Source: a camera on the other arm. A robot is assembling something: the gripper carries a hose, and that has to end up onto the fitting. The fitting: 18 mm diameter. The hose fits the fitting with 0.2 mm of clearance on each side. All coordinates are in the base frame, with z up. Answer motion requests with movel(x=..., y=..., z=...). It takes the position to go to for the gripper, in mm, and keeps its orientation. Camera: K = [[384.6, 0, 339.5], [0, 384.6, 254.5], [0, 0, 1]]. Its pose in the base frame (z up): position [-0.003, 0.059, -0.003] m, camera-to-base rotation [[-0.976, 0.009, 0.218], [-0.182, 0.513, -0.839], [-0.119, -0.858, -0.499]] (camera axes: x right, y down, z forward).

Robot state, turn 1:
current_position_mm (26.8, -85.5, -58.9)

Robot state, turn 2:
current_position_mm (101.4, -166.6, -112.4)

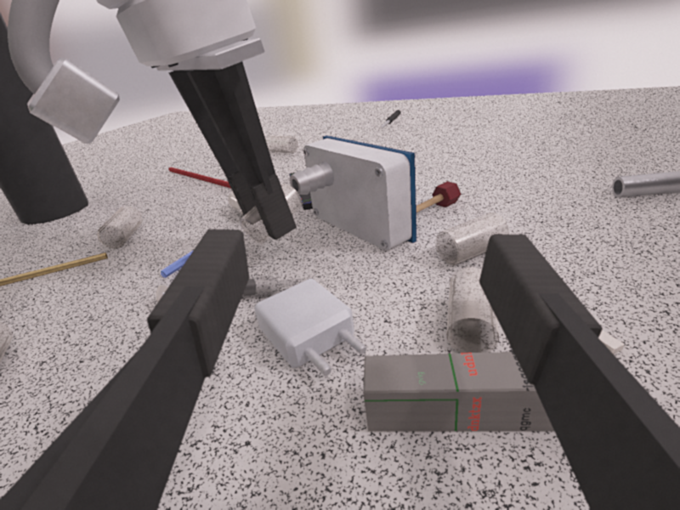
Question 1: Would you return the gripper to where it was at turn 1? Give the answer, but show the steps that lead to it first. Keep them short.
Now at (101.4, -166.6, -112.4)
Move by (-74.6, 81.1, 53.5)
x: 101.4 - 74.6 = 26.8
y: -166.6 + 81.1 = -85.5
z: -112.4 + 53.5 = -58.9
So: movel(x=26.8, y=-85.5, z=-58.9)
